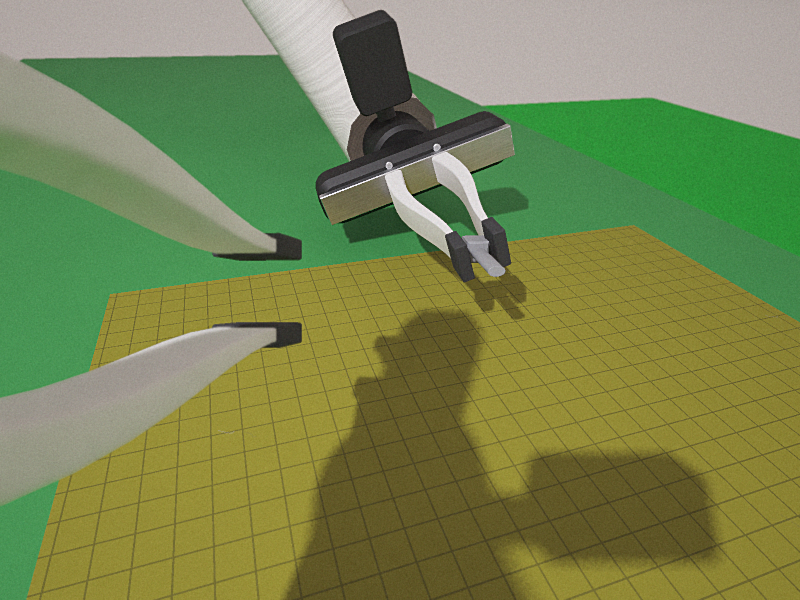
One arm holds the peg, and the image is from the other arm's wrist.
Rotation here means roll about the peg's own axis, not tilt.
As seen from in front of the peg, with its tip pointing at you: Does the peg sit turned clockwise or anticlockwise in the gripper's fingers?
clockwise

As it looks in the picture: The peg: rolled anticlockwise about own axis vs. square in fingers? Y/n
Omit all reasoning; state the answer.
no
